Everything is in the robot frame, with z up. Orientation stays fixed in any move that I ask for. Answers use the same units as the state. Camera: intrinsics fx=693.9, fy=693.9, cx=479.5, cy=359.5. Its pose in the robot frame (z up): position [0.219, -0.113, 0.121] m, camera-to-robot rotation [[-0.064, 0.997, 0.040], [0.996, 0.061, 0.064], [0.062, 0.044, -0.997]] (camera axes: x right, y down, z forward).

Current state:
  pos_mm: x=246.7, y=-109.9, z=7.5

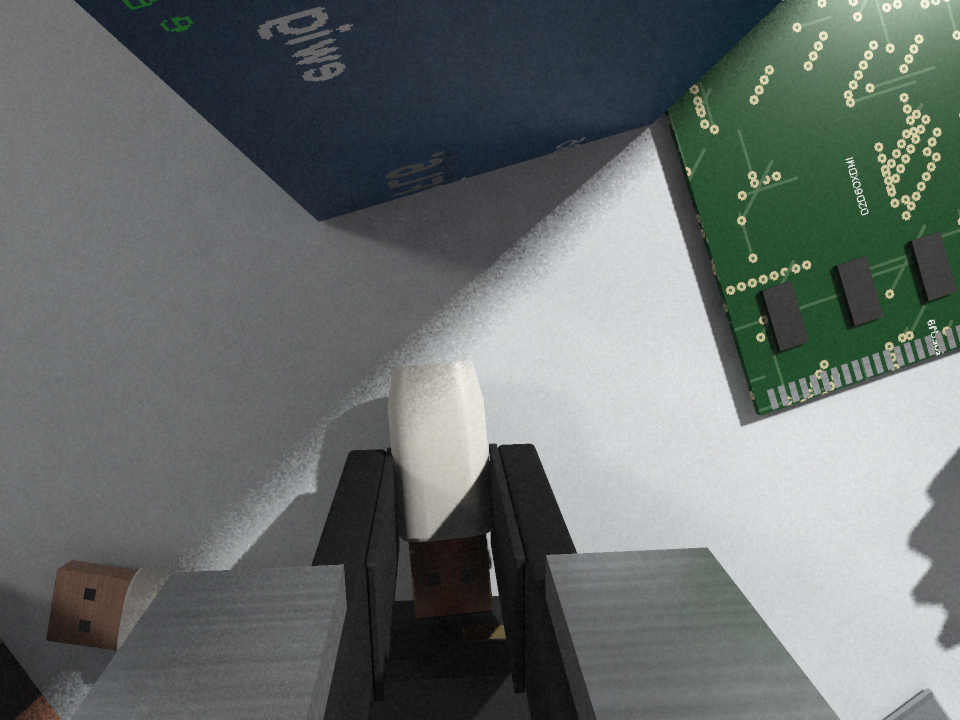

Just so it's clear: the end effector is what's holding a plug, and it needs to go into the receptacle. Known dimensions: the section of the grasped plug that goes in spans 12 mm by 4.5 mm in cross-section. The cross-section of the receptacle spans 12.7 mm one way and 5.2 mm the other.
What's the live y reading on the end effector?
-109.9 mm
